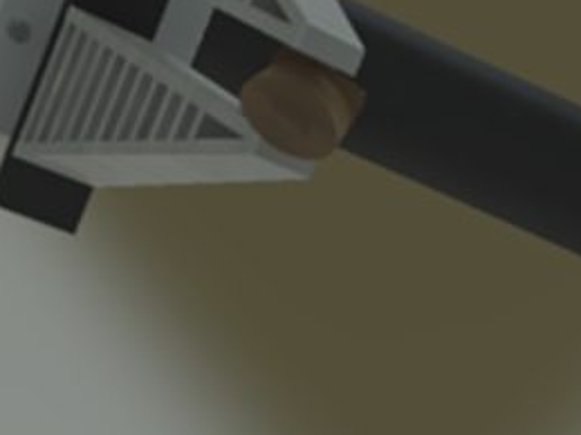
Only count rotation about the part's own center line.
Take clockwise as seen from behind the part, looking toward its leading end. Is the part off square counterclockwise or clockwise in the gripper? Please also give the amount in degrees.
Counterclockwise, 9.7 deg
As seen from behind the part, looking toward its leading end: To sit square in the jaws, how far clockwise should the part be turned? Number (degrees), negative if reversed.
9.7
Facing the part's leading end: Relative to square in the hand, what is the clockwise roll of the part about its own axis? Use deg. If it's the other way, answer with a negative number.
9.7
